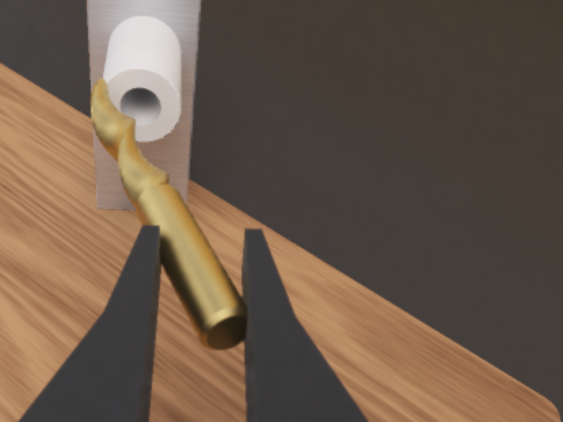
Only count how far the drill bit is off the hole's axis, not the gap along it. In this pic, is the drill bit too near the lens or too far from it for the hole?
Too near
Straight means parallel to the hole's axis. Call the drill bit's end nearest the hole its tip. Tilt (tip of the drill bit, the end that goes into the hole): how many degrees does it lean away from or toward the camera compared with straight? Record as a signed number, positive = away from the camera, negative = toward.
5°
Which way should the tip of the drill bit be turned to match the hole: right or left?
Right
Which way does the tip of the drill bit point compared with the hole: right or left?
Left
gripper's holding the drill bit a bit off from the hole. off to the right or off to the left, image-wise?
to the left
